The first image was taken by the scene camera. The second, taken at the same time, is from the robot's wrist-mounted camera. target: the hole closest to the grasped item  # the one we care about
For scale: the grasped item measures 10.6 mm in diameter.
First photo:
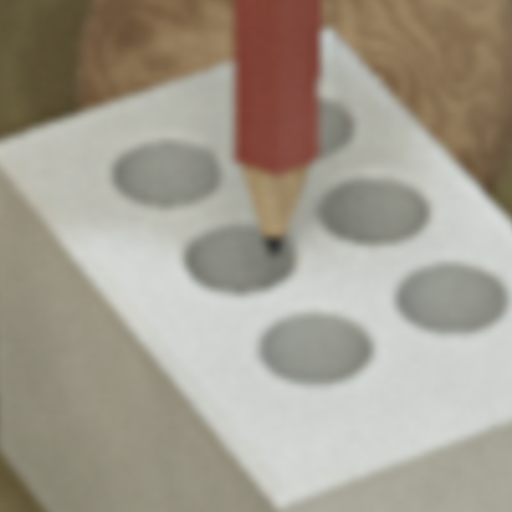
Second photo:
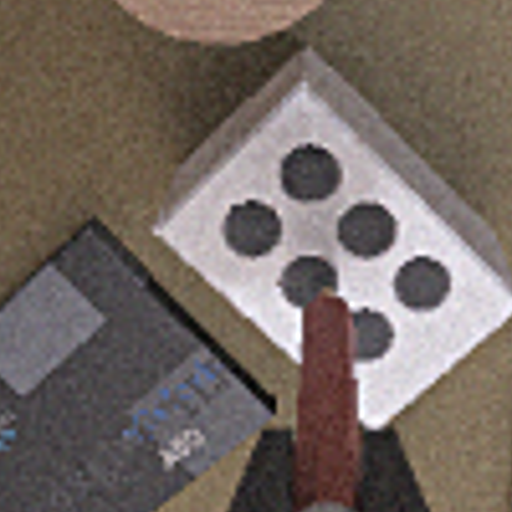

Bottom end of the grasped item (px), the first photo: (274, 253)
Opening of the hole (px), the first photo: (239, 255)
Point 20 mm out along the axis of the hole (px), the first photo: (240, 113)
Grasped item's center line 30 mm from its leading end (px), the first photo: (277, 35)
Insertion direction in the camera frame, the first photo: [0.05, 0.70, 0.71]
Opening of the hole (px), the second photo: (309, 283)
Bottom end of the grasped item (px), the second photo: (328, 289)
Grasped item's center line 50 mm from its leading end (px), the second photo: (328, 395)
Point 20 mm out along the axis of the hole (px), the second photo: (307, 320)
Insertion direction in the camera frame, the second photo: [0.00, -0.44, 0.90]
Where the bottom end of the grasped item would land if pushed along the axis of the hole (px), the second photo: (328, 286)
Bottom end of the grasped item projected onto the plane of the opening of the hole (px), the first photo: (273, 265)
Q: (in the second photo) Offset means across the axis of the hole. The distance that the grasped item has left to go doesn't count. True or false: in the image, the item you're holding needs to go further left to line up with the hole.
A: True
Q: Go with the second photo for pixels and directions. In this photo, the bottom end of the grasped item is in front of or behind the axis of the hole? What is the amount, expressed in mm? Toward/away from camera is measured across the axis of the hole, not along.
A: Behind, 0.6 mm
